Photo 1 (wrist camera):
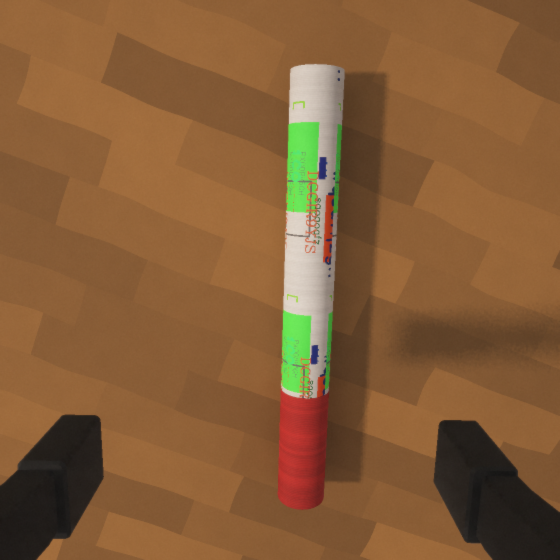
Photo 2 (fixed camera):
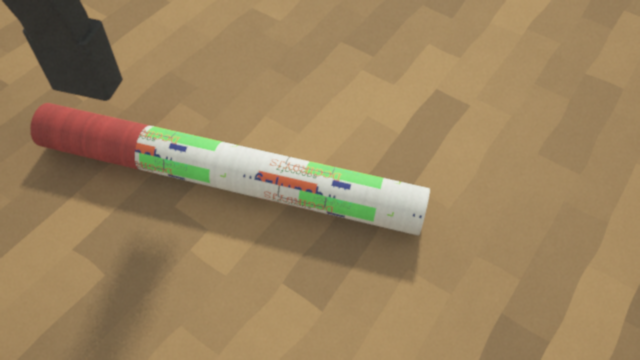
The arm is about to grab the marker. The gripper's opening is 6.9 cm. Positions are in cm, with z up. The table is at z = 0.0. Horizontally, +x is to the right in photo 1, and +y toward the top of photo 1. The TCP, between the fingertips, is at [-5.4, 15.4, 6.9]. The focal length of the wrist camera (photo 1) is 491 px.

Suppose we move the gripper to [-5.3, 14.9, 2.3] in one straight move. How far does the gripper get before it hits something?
All the way

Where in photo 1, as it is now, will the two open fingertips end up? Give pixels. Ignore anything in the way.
[161, 382] and [389, 385]

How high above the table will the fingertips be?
2.3 cm

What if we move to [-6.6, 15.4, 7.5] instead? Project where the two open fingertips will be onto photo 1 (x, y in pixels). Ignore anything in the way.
[35, 463] and [386, 467]
